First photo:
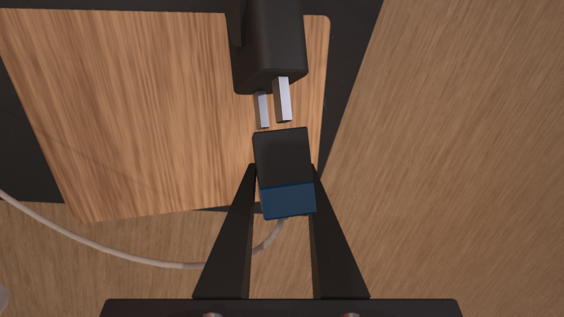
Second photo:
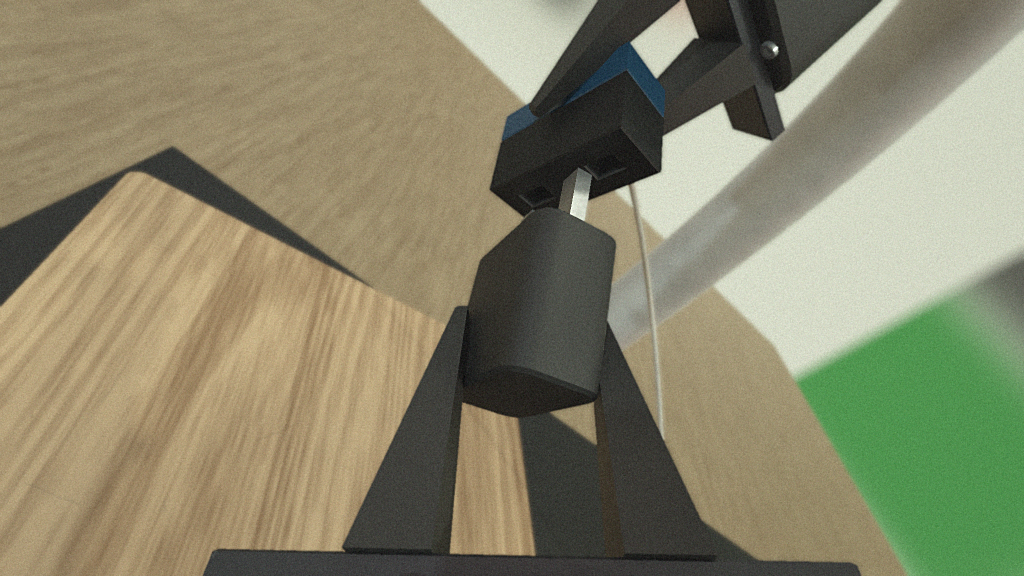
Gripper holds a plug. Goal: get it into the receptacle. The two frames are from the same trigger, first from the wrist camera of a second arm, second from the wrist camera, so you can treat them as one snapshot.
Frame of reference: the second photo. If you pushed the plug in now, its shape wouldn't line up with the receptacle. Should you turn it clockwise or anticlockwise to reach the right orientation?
Turn it clockwise.

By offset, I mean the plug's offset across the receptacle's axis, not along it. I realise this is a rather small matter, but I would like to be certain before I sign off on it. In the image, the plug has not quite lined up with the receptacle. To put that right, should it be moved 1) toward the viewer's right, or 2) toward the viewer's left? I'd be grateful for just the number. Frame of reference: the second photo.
1

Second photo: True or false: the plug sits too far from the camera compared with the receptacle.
True

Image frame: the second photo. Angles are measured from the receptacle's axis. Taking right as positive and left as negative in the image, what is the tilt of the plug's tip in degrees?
2°

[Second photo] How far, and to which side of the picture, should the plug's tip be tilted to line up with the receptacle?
2° to the left

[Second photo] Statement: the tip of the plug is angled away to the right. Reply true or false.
true

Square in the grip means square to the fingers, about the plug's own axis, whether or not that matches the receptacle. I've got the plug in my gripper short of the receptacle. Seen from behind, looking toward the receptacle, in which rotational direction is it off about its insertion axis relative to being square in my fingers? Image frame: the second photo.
Clockwise
